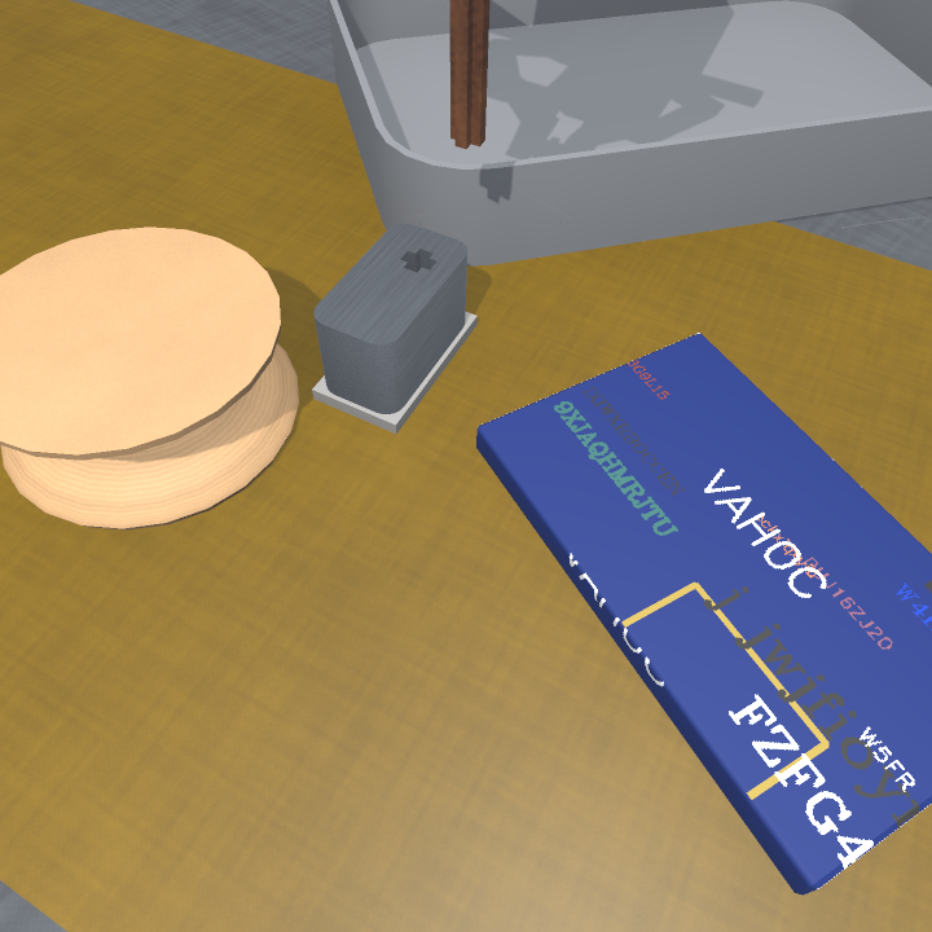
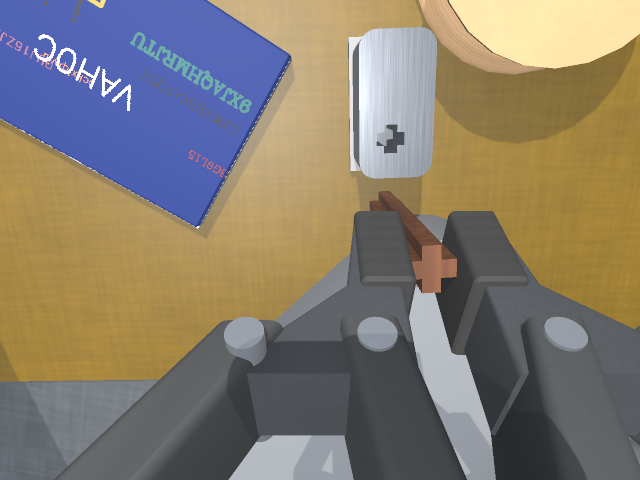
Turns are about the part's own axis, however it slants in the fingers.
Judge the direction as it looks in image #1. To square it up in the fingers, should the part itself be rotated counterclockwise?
no

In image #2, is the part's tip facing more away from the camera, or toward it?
away

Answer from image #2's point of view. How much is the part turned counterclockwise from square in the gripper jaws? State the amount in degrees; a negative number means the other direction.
3.7
